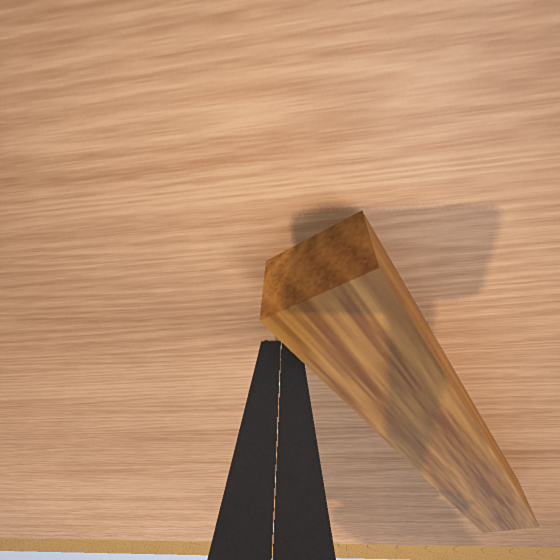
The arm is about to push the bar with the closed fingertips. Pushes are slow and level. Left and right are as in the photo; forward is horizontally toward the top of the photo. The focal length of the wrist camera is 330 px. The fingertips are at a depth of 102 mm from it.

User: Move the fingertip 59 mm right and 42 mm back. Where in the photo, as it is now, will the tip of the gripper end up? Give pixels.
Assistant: (431, 422)

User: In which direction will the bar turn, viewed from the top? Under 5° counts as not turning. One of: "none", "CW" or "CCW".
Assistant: CW

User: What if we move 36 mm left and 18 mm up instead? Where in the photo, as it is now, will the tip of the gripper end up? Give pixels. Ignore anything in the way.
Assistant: (145, 404)

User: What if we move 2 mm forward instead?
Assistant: (280, 348)
